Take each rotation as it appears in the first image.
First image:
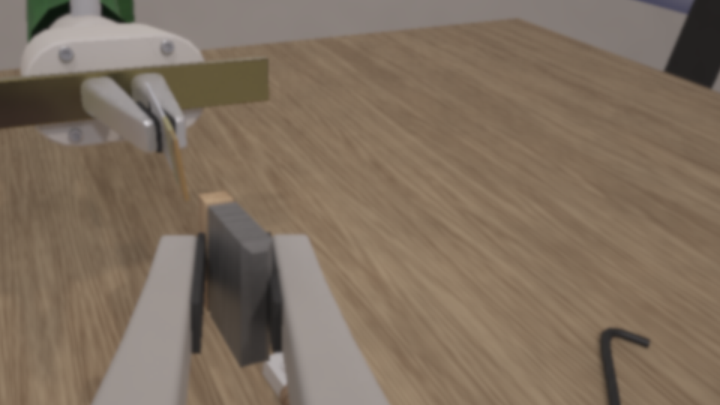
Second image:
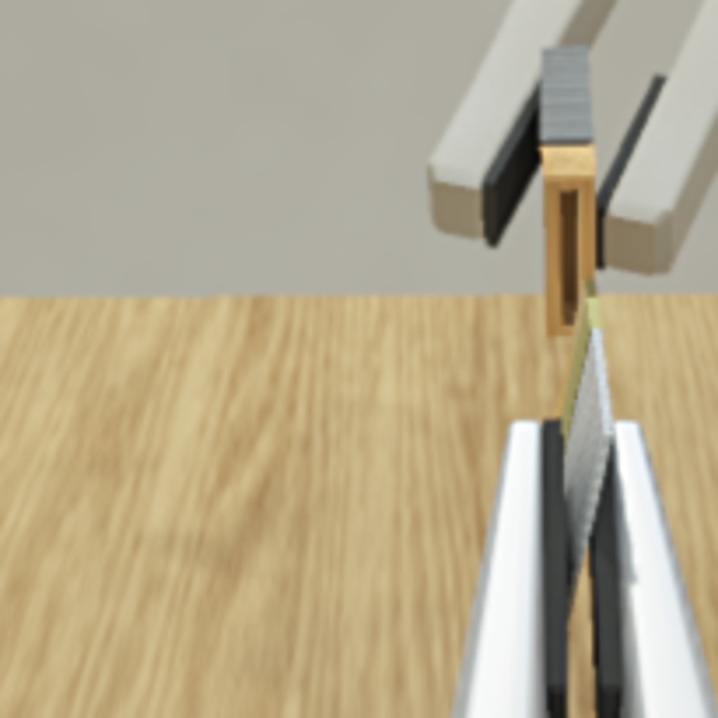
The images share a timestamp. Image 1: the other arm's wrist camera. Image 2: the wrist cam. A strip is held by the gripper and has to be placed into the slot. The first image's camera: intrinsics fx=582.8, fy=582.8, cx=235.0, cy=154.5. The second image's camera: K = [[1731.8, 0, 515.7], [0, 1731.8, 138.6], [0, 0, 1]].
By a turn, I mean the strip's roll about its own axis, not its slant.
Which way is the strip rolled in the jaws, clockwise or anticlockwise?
anticlockwise

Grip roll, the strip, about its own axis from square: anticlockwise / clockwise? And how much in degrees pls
10 degrees anticlockwise

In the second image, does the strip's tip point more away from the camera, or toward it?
away

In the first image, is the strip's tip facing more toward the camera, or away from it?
toward
